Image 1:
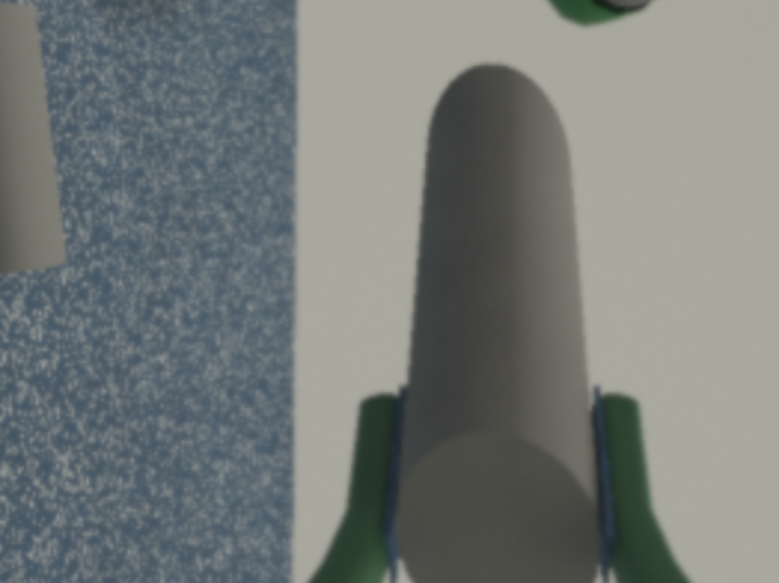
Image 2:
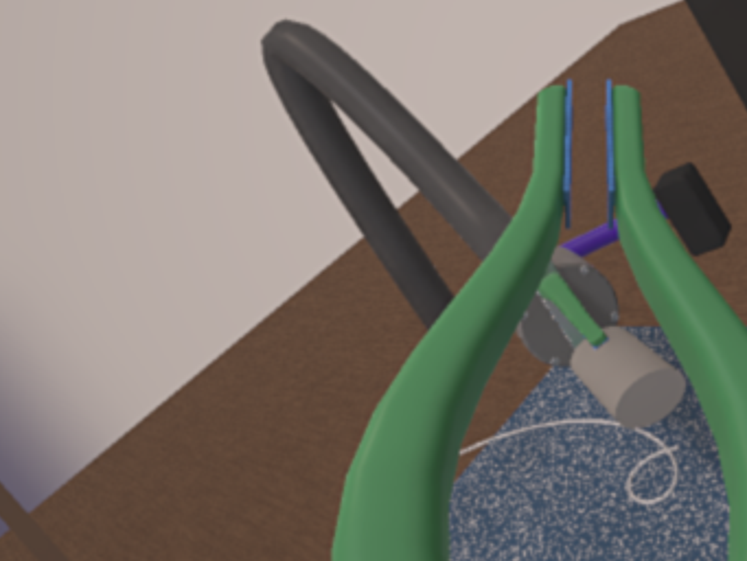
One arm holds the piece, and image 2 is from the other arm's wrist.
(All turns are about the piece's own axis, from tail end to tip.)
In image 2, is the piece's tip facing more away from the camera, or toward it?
Toward
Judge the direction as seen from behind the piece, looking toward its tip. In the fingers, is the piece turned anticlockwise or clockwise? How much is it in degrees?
6° anticlockwise
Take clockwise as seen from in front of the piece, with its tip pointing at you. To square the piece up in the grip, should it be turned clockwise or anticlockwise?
Anticlockwise
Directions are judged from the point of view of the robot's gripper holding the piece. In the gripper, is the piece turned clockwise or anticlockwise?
Anticlockwise
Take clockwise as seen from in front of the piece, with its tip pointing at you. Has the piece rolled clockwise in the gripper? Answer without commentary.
Yes
